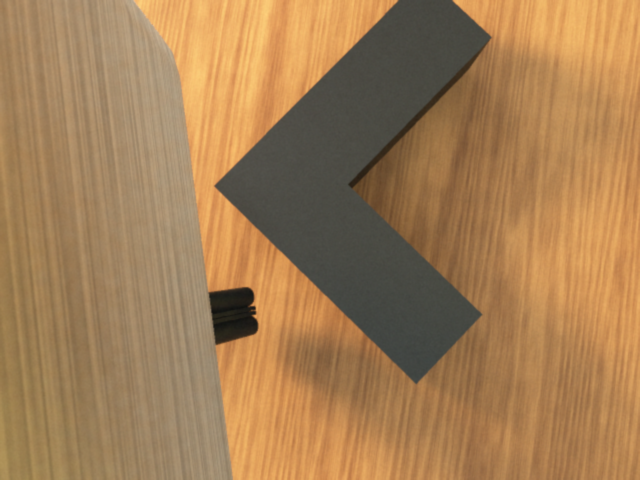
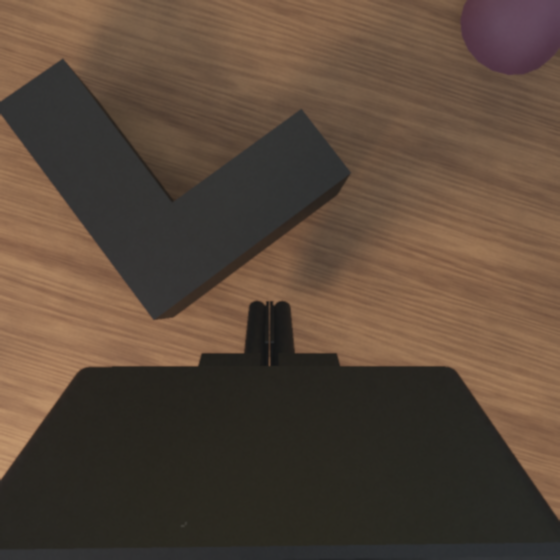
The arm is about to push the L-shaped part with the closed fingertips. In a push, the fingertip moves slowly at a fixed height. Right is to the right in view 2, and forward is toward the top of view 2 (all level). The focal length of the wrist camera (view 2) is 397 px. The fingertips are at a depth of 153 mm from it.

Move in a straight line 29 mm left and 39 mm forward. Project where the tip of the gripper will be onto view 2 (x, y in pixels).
(194, 223)

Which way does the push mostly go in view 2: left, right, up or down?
up

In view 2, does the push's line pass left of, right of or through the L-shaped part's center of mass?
Through it

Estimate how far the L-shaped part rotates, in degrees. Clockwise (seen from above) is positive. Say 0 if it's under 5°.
0

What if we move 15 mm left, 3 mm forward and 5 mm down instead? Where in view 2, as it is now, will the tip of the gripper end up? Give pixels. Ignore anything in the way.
(231, 314)

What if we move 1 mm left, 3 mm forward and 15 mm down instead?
(267, 313)

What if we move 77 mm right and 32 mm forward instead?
(463, 241)
